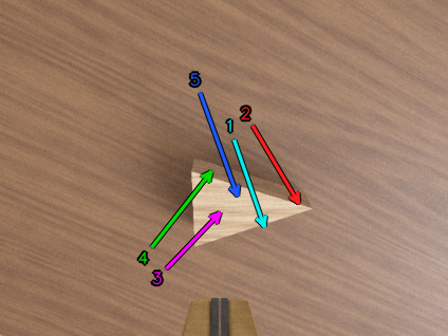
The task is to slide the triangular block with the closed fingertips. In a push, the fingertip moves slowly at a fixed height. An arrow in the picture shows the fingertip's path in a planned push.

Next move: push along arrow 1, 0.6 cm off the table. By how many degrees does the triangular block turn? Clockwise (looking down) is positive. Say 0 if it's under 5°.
26

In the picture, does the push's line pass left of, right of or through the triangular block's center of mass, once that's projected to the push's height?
Right of it

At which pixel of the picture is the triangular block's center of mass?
(232, 201)

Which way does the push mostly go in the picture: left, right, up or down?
down

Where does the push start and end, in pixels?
From (234, 140) to (264, 225)
